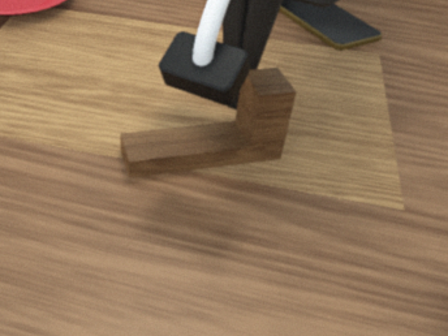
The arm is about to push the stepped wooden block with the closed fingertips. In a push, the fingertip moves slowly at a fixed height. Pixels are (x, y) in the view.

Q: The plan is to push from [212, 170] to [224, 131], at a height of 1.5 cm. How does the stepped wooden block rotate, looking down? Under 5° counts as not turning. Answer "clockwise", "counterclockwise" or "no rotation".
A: clockwise
